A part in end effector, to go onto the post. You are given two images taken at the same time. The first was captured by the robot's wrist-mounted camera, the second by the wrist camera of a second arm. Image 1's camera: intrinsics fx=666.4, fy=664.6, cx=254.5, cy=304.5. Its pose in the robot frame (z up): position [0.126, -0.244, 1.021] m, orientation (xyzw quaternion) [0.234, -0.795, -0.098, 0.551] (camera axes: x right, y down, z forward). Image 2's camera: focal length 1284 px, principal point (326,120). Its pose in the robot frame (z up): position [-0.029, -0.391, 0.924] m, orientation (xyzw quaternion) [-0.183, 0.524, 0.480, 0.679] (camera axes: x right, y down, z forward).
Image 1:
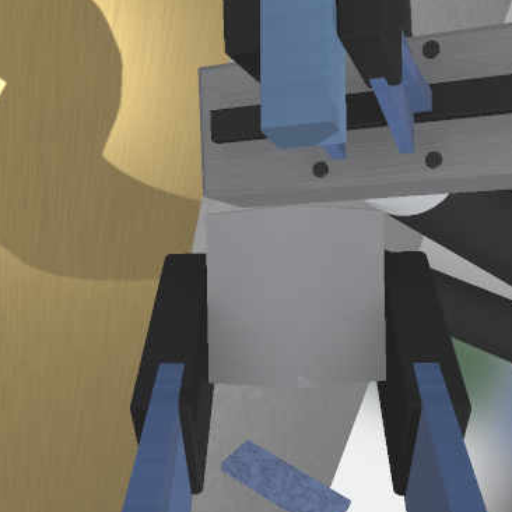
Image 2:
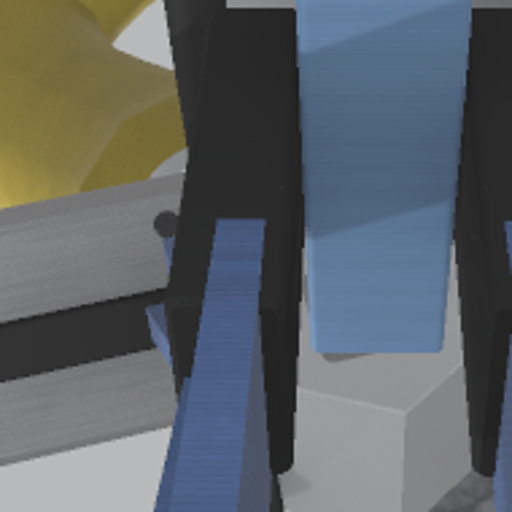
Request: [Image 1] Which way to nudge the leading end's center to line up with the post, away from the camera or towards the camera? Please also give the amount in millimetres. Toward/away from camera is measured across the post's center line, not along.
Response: 11.2 mm away

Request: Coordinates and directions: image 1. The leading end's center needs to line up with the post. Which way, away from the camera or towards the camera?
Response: away

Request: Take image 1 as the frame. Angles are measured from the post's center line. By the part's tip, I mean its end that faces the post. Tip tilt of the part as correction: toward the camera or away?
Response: As correction, the tip should be tilted 3° away from the camera.

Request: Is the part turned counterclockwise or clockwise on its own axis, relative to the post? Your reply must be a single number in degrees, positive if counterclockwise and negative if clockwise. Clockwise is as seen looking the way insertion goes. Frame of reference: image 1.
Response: -16

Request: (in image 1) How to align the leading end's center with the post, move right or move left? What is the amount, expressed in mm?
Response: 2.0 mm right

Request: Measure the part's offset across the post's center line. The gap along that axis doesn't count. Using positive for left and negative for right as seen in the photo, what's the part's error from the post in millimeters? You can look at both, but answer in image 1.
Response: +2.0 mm
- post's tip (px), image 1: (304,136)
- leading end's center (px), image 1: (293,218)
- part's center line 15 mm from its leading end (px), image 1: (294,313)
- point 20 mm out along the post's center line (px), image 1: (305,249)
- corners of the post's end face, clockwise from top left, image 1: (259,128), (333,120), (347,142), (279,149)
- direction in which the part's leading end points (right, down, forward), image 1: [-0.02, -1.00, 0.01]
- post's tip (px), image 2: (376,299)
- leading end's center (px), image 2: (366,307)
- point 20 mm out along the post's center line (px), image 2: (373,409)
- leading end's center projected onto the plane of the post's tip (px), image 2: (367,211)
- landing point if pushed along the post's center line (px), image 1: (292,114)

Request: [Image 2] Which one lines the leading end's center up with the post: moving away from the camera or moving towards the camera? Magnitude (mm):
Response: 11.3 mm towards

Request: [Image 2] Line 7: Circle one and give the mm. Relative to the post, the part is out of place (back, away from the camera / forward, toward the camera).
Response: Back, away from the camera, 11.3 mm
